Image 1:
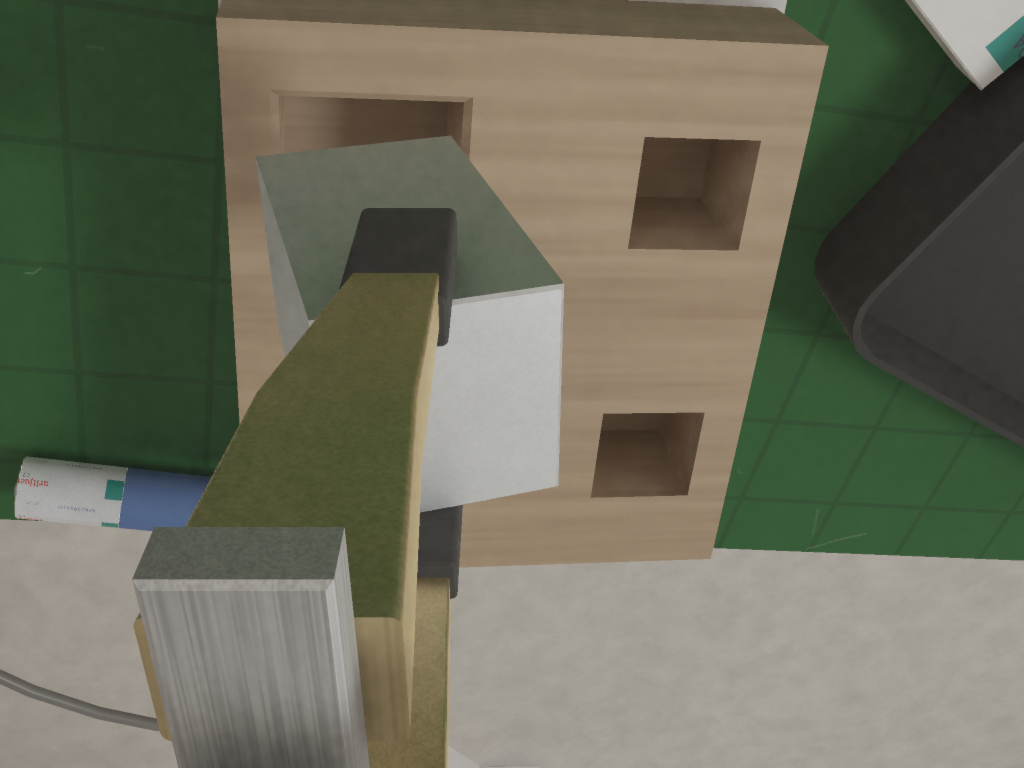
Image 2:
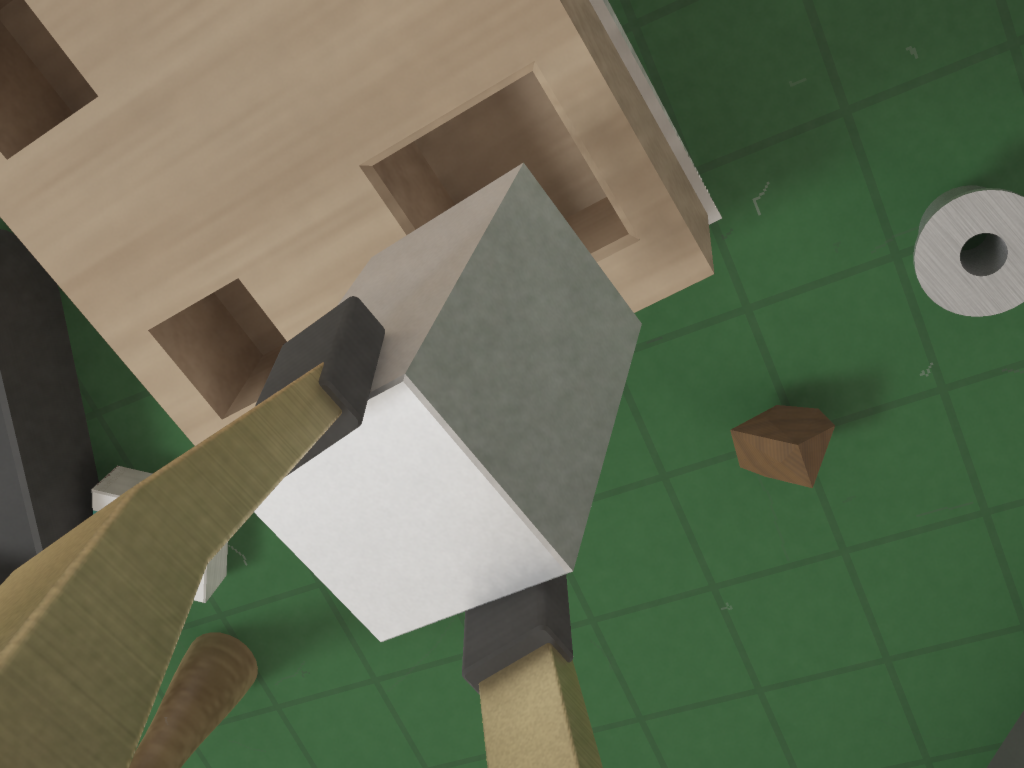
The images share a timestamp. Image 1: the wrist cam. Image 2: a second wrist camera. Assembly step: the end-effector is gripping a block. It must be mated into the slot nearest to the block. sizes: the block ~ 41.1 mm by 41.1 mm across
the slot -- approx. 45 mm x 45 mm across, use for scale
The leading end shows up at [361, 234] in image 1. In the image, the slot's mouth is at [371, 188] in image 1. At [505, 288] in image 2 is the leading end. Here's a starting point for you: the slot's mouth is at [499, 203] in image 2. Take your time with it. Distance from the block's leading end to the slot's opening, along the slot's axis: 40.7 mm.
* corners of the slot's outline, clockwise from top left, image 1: [278, 98], [464, 104], [454, 269], [283, 267]
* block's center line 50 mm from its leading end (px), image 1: [413, 345]
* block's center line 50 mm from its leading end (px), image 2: [434, 434]
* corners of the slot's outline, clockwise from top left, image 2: [370, 168], [531, 73], [628, 237], [471, 317]
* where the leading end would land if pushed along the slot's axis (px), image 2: [525, 215]
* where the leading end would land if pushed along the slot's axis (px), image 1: [357, 166]
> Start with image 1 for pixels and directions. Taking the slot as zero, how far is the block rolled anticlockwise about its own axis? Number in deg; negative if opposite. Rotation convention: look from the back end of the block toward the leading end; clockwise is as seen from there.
+5
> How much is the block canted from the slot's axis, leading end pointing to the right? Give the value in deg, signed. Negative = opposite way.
-9
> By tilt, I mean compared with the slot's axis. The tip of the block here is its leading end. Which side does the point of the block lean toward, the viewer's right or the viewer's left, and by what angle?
The viewer's left, 9°
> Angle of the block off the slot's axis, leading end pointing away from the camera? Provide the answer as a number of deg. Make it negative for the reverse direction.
0
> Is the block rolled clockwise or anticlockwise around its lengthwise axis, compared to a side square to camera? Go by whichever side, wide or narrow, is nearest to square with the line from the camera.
clockwise
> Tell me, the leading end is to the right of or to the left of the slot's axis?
left
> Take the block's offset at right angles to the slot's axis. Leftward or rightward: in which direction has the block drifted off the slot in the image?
Leftward
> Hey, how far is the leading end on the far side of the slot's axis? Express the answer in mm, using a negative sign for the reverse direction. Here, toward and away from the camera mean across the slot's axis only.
-6
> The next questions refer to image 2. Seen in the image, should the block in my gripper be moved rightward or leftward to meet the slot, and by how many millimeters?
Leftward, 7 mm
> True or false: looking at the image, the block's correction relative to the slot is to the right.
False
